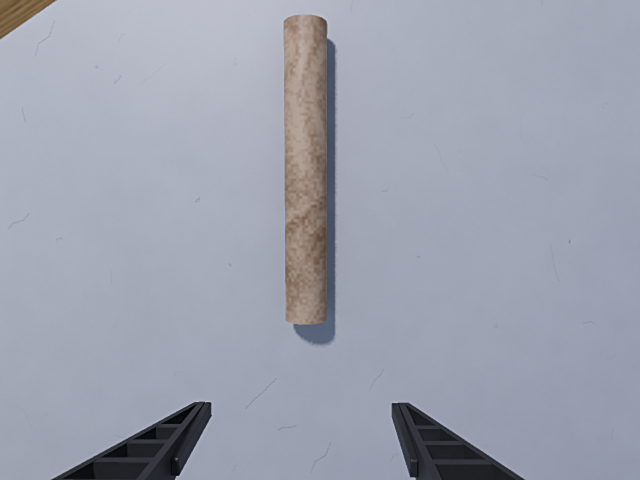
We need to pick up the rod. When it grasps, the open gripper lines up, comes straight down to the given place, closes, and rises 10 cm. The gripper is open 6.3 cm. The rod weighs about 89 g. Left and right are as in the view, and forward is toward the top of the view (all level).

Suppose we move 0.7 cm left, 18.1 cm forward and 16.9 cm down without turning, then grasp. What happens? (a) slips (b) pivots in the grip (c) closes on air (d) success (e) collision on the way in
d
